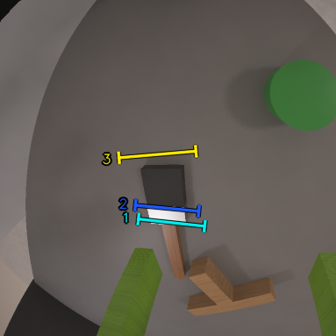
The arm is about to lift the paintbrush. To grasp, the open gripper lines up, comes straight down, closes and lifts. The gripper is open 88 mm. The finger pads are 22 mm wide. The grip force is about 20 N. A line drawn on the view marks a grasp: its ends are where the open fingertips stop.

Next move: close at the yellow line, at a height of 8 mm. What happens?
The fingers miss it, and close on air.
